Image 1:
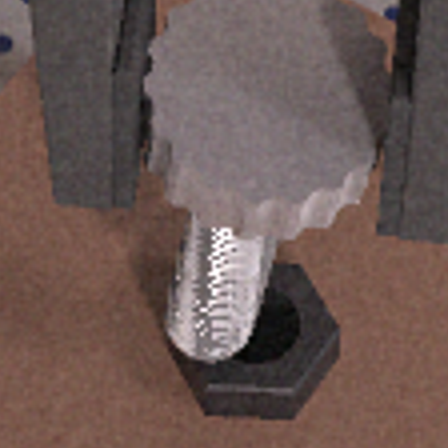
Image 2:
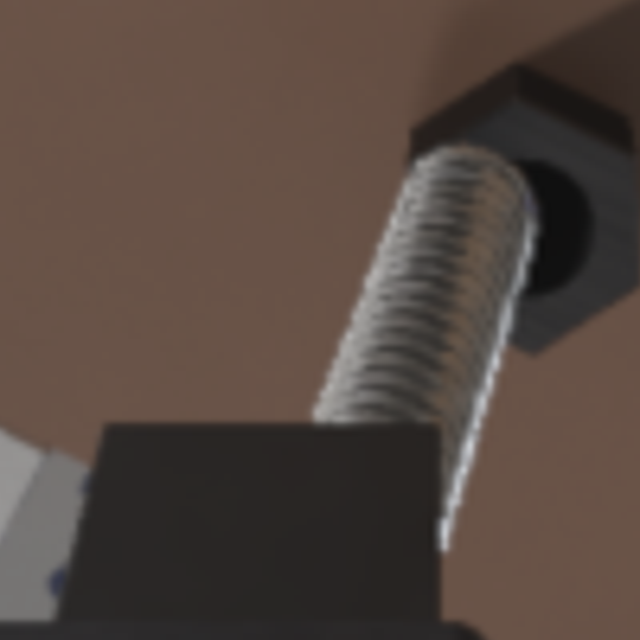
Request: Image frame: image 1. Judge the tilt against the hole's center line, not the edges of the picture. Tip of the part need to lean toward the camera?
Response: Yes
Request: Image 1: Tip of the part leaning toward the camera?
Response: No
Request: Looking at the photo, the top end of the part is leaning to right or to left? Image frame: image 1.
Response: right
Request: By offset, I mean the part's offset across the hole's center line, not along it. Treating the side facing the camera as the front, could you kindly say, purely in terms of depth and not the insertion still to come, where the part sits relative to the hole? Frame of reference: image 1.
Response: In front of it
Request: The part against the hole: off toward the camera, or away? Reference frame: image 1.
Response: toward the camera
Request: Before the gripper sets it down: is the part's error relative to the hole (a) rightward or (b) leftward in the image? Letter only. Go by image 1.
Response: b
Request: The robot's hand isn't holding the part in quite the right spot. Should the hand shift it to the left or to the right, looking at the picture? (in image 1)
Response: It should shift it to the right.
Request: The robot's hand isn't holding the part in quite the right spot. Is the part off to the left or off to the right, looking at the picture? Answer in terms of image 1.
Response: It's off to the left.
